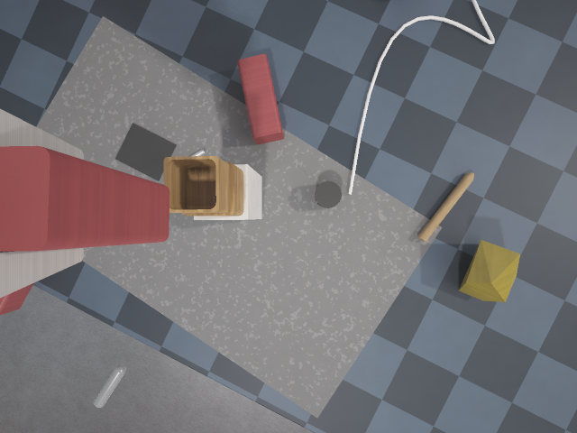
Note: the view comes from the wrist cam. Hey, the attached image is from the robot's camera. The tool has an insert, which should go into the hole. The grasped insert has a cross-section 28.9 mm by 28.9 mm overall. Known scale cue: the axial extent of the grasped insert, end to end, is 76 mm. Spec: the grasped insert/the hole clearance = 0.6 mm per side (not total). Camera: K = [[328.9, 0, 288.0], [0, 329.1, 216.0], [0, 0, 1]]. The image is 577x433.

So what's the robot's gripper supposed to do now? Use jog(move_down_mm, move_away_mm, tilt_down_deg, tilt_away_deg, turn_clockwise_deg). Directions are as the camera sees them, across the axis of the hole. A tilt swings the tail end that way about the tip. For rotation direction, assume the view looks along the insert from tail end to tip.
jog(-19.4, -12.0, 2, -1, -1)
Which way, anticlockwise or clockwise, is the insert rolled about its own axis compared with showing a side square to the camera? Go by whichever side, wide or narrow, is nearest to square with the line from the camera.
Anticlockwise
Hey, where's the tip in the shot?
(141, 213)
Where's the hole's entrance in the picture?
(191, 184)
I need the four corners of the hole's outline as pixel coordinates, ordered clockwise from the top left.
(166, 159), (215, 158), (216, 209), (166, 209)
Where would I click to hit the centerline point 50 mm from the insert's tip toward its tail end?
(68, 205)
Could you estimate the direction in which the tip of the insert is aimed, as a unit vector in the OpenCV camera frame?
[0.07, 0.04, 1.00]
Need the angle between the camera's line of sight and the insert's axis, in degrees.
28 deg
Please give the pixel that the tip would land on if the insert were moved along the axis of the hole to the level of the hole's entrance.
(167, 213)
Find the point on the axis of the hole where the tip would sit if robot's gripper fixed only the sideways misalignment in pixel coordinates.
(169, 178)
